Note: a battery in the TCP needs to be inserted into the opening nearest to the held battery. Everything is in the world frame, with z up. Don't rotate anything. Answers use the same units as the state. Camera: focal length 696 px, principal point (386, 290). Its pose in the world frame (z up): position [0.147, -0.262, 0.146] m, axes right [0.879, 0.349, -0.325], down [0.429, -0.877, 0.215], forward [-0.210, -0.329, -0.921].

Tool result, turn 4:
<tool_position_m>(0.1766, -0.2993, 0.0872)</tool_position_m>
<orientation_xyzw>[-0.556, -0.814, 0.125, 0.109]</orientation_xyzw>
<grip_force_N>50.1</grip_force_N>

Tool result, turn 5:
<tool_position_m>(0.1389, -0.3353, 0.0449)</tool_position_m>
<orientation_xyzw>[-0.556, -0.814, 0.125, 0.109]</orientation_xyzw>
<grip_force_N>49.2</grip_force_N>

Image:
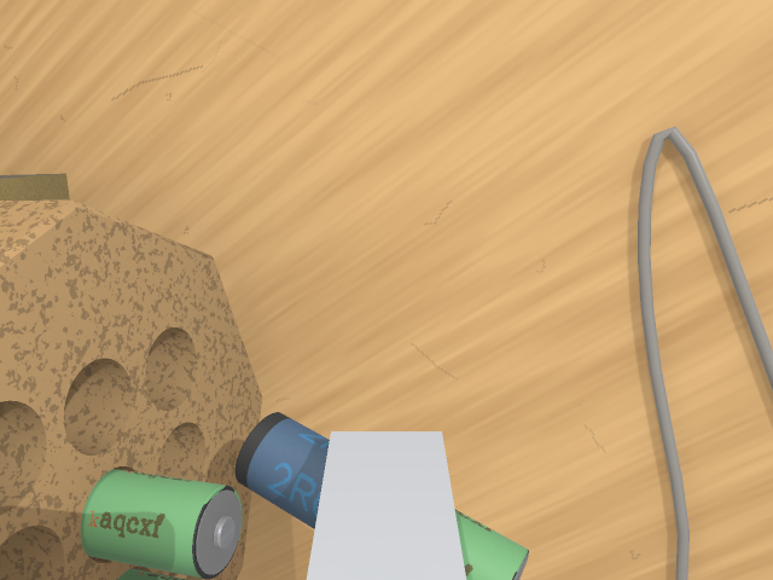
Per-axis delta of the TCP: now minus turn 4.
(-0.0377, -0.0360, -0.0423)
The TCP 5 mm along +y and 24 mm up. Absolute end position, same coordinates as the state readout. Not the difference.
(0.1389, -0.3303, 0.0689)
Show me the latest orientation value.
[-0.556, -0.814, 0.125, 0.109]
